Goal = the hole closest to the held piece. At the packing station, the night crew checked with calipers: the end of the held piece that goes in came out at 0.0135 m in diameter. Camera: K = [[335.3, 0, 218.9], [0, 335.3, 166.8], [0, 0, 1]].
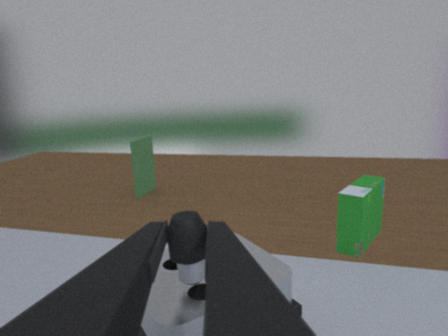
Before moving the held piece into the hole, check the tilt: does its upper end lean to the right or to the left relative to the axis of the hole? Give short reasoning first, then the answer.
Lower end at [192, 279]
30 mm back along its center line: [186, 223]
If it were straight, that would be at [188, 224]
The difference has a component of 2.9 px to the left
At about 2.1 px/mm, that's 2.9 / 2.1 = 1.4 mm
Its upper end leans asin(1.4 / 30) = 3° that way, so its lower end points to the right
Final answer: Left

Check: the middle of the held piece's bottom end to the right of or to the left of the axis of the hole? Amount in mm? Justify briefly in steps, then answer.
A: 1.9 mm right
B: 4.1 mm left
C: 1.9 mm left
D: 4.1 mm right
Lower end at [192, 279], hole at [201, 291]
Gap along the axis ≈ 4.7 mm
Pushed straight in, it lands at [193, 287]
Its miss has a component of 8.2 px to the left
Scale that way ≈ 2.01 px/mm
Offset = 8.2 / 2.01 = 4.1 mm
Final answer: B

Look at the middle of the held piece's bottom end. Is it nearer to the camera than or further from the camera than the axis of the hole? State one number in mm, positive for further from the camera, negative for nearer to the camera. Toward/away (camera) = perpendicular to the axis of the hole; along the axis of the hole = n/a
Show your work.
Lower end at [192, 279], hole at [201, 291]
Gap along the axis ≈ 4.7 mm
Pushed straight in, it lands at [193, 287]
Its miss has a component of 4.5 px further from the camera
Scale that way ≈ 1.18 px/mm
Offset = 4.5 / 1.18 = 3.8 mm
Final answer: 3.8

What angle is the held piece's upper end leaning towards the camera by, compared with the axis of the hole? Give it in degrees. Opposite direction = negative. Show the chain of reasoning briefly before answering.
If it were straight, the held piece would be seen about 58° from end-on
It's seen about 59° from end-on
Its upper end leans 59 - 58 = 1° further from the camera, so its lower end points nearer to the camera
Final answer: -1

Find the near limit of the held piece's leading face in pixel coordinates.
[192, 284]

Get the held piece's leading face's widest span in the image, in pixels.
19 px

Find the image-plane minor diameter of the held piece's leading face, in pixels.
10 px

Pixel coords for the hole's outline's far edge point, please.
[201, 283]

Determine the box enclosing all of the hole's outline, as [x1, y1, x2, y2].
[187, 283, 216, 300]

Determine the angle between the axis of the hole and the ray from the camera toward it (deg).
56 deg

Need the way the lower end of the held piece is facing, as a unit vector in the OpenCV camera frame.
[0.09, 0.97, 0.22]

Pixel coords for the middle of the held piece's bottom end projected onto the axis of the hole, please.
[201, 283]
